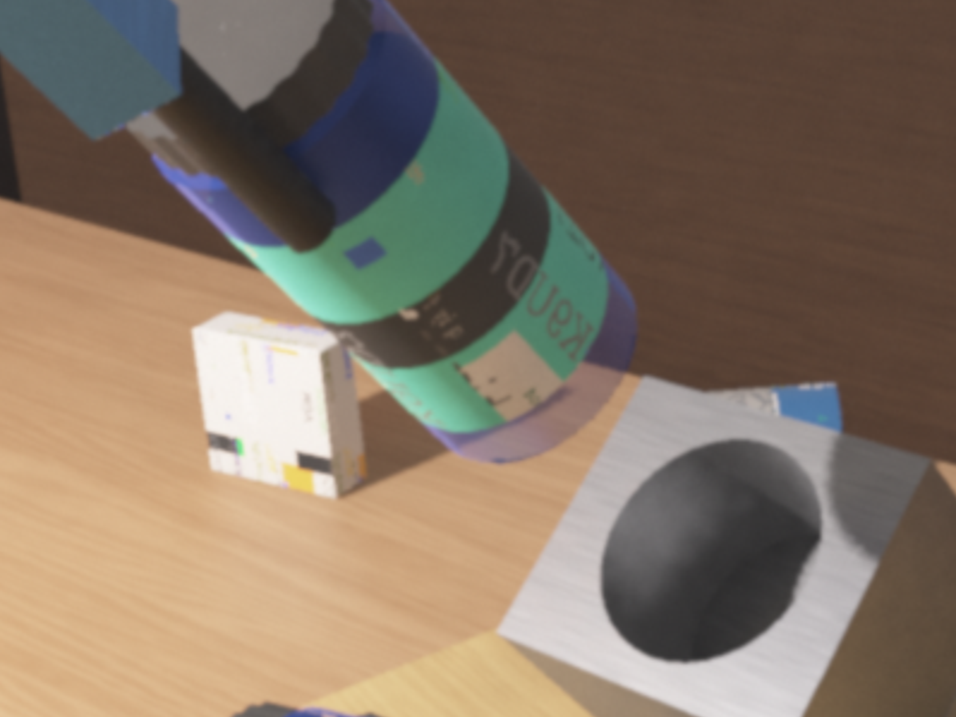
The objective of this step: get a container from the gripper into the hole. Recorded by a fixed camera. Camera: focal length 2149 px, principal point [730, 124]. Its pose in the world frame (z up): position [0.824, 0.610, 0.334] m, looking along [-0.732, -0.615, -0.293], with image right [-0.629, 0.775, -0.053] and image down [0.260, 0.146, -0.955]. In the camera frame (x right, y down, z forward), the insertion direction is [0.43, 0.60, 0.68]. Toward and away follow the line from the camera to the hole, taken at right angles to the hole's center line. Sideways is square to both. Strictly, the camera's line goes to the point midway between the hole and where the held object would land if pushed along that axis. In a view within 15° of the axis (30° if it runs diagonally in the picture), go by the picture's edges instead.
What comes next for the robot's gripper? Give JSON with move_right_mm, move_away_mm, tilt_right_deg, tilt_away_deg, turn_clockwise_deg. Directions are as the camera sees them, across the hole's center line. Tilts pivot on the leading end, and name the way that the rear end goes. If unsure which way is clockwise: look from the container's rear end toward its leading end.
{"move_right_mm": 0.1, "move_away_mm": -2.0, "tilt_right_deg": 0, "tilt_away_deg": 0, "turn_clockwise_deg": 0}

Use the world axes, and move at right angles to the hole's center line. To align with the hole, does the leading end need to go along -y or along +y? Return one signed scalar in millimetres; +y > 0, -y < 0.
1.9

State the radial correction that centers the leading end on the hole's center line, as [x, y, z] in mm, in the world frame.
[0.5, 1.9, -0.4]

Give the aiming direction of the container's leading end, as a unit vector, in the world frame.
[-0.61, 0.00, -0.79]
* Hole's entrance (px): [709, 547]
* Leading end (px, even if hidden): [535, 362]
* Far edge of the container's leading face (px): [484, 308]
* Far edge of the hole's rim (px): [645, 479]
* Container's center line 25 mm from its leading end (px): [479, 302]
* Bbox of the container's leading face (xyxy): [440, 271, 632, 459]
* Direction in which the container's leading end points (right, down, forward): [0.43, 0.60, 0.68]
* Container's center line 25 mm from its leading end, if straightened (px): [479, 302]
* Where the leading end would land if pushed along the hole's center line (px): [704, 543]
